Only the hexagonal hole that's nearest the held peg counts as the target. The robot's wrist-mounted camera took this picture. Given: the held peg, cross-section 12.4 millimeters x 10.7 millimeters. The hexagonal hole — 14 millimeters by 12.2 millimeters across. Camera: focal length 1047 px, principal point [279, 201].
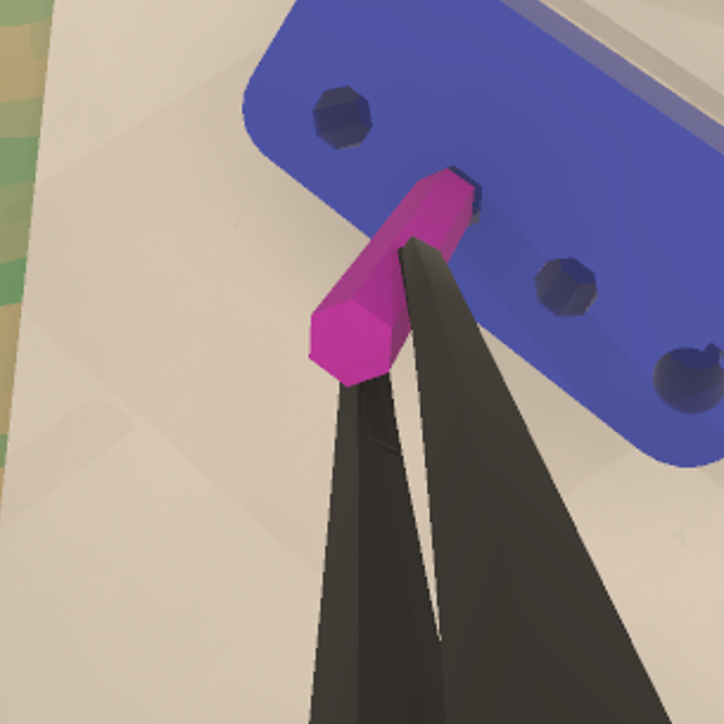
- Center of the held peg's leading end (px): [444, 199]
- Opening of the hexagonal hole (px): [450, 200]
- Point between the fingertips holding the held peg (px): [390, 285]
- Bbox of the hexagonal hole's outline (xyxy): [419, 166, 482, 233]
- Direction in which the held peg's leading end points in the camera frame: [0.32, -0.27, 0.91]
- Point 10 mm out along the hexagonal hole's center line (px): [435, 209]
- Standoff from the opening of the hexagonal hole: 5.4 mm
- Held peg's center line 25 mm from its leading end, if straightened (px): [404, 224]
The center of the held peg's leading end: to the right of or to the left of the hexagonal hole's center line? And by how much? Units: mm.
0.4 mm right
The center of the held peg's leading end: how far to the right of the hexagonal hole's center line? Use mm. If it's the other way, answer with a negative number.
0.4
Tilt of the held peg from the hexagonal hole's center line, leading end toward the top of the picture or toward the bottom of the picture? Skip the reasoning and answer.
Up
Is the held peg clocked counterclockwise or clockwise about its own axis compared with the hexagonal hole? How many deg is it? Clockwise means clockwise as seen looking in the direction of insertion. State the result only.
0.6° clockwise
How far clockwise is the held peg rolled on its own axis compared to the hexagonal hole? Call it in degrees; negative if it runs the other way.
0.6
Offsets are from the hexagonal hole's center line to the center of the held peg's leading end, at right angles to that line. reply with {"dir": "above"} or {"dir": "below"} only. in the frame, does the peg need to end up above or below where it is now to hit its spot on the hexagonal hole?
{"dir": "below"}
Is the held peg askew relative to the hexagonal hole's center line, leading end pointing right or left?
Left
